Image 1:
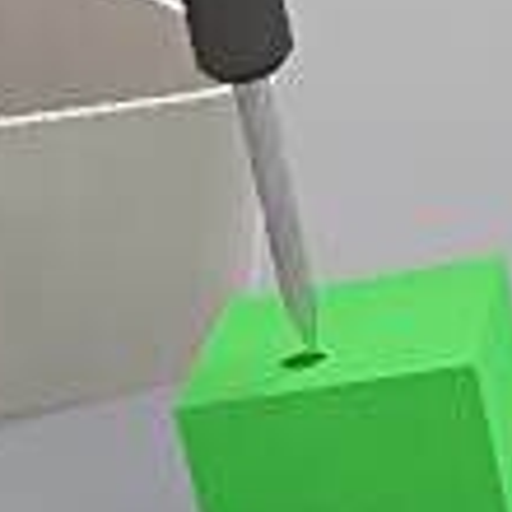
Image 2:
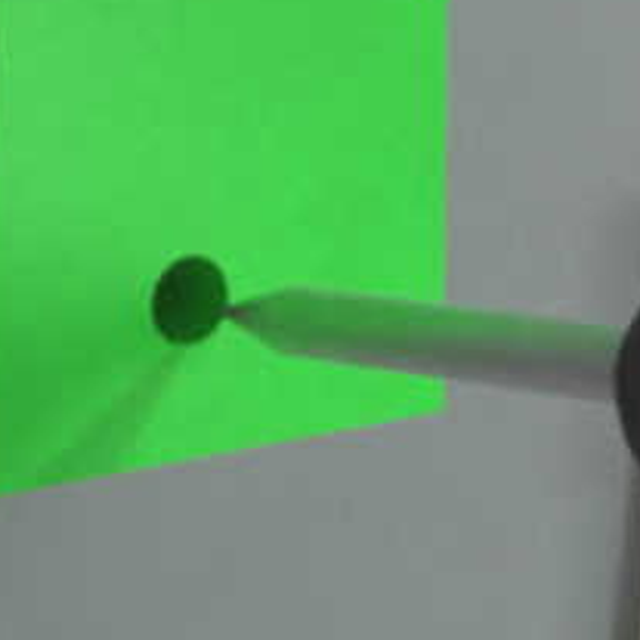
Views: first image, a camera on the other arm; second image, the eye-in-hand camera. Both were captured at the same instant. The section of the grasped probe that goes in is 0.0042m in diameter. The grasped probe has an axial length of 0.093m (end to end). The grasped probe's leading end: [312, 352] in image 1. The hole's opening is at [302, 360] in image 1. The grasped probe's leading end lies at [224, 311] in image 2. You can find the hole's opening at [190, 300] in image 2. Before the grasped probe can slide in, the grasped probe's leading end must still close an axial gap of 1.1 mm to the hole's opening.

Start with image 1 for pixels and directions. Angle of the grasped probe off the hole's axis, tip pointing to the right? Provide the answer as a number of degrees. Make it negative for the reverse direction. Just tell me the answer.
-1

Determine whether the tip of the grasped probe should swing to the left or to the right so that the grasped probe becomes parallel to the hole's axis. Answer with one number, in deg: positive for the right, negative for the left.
1

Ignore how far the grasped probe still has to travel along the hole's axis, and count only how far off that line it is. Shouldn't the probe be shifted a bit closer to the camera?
No

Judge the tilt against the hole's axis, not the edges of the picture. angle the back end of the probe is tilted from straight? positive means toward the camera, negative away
+3°

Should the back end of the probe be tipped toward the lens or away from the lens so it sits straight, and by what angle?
Away from the lens, 3°
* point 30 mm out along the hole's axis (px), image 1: [243, 116]
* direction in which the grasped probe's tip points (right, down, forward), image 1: [0.27, 0.89, 0.36]
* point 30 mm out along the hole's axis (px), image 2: [550, 324]
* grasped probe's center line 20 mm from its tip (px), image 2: [459, 343]
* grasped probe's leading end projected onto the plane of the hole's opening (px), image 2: [212, 310]
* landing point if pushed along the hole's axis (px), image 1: [314, 360]

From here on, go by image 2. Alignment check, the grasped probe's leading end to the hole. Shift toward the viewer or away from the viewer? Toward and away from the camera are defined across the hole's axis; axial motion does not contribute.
toward
